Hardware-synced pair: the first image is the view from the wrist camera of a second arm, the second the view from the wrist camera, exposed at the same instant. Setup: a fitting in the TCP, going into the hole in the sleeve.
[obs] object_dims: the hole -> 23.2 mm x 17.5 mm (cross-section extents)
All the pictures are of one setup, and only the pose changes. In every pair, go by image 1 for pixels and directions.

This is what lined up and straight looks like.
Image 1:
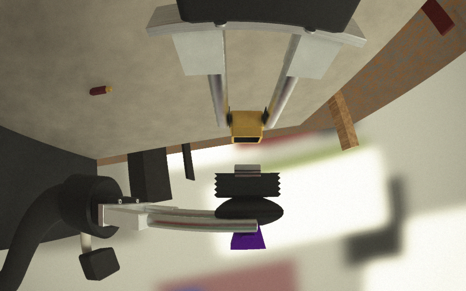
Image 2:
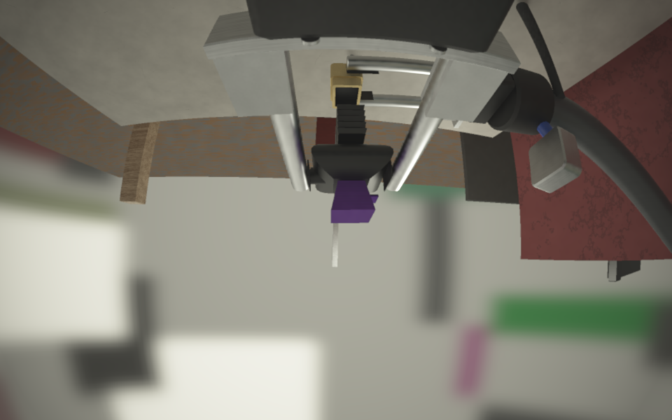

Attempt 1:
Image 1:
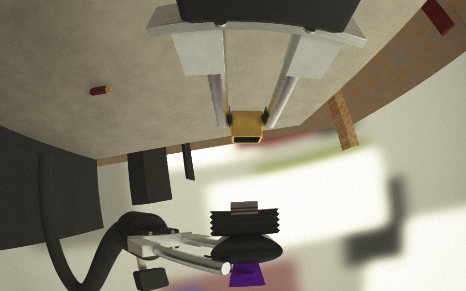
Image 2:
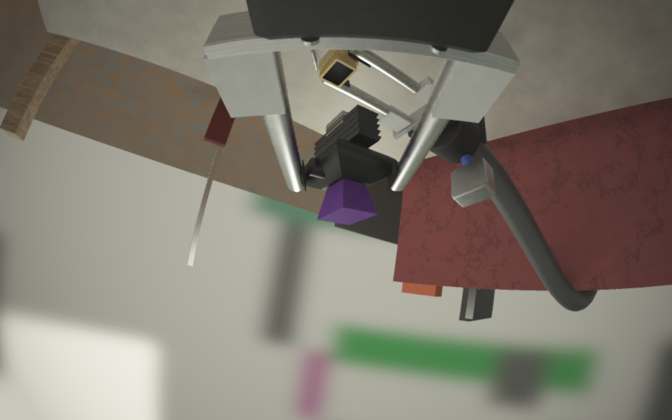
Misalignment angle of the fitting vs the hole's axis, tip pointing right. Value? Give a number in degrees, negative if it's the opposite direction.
-2.3
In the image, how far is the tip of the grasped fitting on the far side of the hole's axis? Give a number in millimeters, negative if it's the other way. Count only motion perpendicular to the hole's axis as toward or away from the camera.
-4
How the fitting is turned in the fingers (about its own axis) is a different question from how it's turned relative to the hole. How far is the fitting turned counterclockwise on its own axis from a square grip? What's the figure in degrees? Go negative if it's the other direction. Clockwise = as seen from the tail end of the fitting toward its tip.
-31.7
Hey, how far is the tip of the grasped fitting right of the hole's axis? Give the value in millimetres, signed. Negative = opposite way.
-3
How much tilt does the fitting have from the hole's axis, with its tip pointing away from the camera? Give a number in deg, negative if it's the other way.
+4.0
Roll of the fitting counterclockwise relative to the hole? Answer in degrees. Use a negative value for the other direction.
+1.2
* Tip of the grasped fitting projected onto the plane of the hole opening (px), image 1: (243, 138)
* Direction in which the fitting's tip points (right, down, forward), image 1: [-0.03, -0.94, 0.33]
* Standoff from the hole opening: 55 mm

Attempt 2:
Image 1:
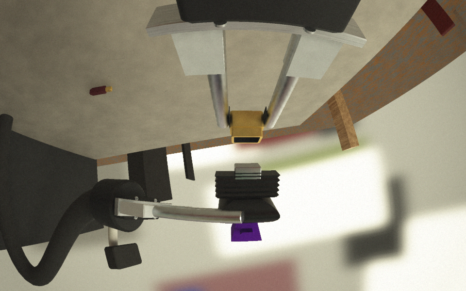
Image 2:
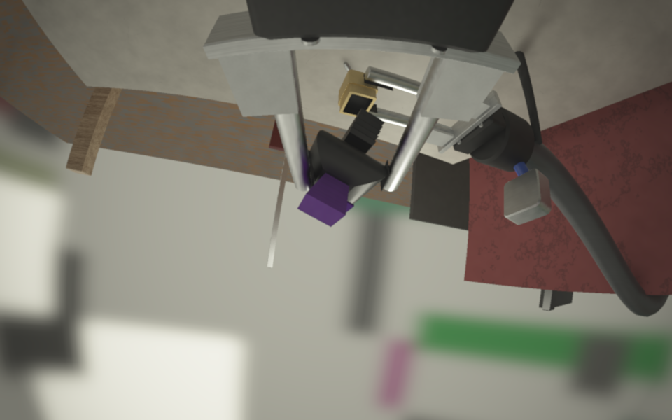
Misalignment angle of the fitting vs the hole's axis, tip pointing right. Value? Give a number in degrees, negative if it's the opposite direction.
+1.7
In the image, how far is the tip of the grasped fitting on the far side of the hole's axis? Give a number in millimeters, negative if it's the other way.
-3
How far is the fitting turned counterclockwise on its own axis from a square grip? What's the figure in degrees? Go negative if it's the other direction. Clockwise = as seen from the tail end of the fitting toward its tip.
-18.1
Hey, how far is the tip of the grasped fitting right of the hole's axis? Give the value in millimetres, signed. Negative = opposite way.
0
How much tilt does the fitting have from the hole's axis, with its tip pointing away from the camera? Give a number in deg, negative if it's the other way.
-21.4
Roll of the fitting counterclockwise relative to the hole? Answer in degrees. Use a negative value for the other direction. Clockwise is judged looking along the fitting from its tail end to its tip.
-1.4
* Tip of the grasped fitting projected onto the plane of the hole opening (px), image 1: (246, 139)
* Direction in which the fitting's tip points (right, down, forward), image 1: [0.00, -0.99, -0.11]
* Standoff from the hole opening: 24 mm

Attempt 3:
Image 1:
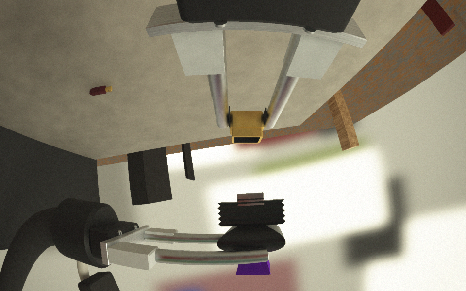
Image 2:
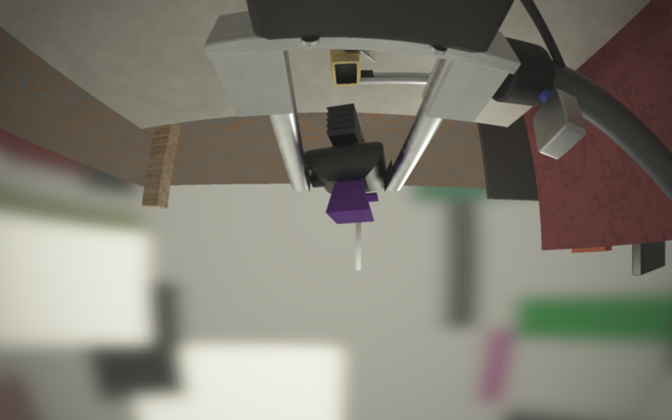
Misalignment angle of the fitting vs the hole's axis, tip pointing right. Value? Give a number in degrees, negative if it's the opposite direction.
-2.5
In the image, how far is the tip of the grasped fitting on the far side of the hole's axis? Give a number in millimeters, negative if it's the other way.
0
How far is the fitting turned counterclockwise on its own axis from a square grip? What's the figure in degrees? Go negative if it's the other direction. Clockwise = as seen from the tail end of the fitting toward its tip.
+14.8
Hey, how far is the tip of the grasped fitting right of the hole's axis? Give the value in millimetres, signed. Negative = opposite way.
+3
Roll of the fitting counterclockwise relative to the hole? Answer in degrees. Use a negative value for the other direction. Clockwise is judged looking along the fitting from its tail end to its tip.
+9.6
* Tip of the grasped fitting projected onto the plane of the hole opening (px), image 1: (249, 140)
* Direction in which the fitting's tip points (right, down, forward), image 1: [-0.04, -0.96, 0.26]
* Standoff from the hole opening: 48 mm

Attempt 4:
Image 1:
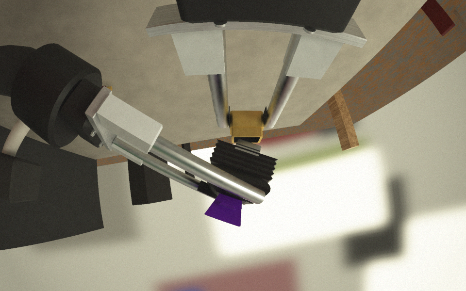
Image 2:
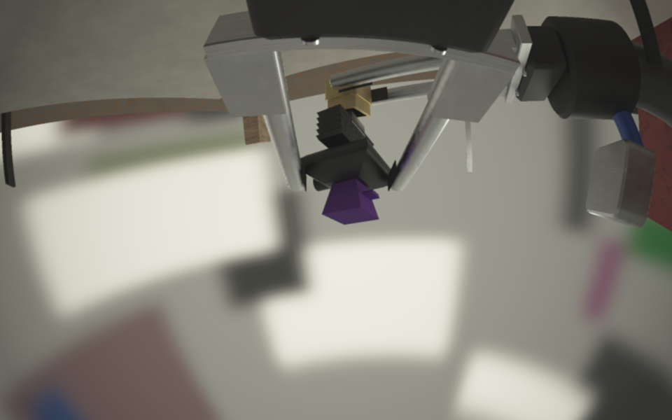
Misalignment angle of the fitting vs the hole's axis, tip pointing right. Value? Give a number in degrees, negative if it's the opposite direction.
+18.1
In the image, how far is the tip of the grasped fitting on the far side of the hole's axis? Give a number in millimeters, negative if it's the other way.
+3
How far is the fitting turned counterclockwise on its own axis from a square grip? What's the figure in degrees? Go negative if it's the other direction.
+30.6
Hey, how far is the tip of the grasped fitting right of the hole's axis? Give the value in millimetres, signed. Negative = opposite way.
+2
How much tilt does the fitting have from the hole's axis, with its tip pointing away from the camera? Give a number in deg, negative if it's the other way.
+11.9
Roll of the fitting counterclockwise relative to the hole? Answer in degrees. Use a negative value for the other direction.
-1.0
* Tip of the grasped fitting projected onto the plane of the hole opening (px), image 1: (248, 140)
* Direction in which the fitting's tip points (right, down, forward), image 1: [0.33, -0.85, 0.40]
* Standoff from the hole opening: 5 mm
